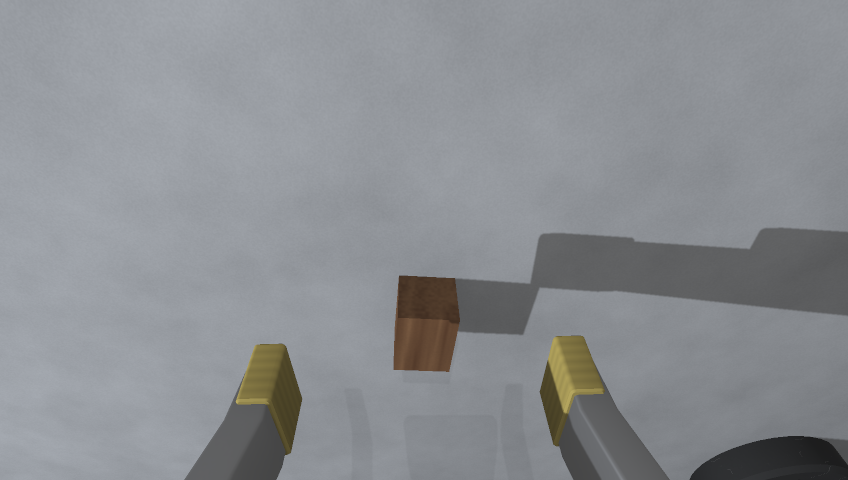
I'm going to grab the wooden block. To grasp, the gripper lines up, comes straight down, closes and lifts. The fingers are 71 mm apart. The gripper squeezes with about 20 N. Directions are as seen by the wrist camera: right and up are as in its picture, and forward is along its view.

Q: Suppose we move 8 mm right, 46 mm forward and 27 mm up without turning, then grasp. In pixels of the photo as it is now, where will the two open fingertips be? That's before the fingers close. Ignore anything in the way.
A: (350, 267) and (533, 262)

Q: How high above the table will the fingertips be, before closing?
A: 5 mm

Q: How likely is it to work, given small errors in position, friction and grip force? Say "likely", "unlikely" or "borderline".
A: borderline
